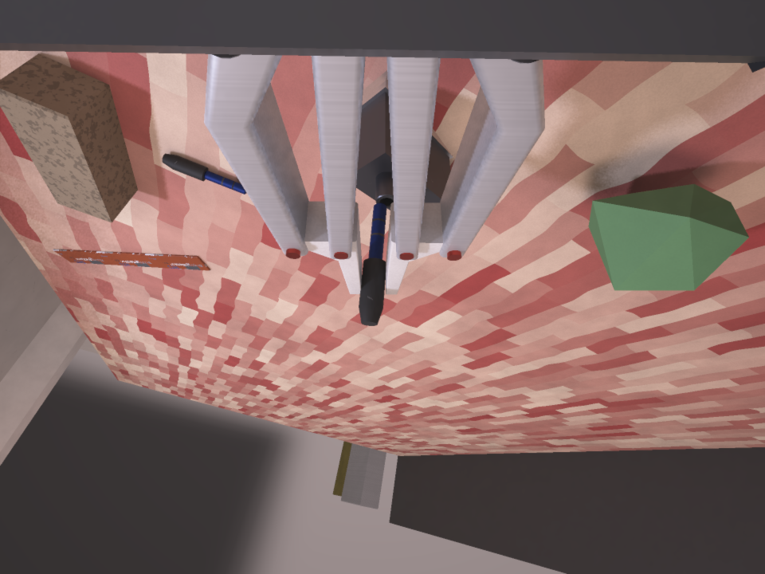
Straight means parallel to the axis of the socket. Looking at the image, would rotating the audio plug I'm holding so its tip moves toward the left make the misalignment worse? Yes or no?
No

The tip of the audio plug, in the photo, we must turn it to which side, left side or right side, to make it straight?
left

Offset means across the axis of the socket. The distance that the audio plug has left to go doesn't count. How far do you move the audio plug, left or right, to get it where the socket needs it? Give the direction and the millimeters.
3.0 mm right

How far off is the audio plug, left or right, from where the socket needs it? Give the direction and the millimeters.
3.0 mm left

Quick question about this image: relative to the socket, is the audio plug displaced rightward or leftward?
It's displaced leftward.
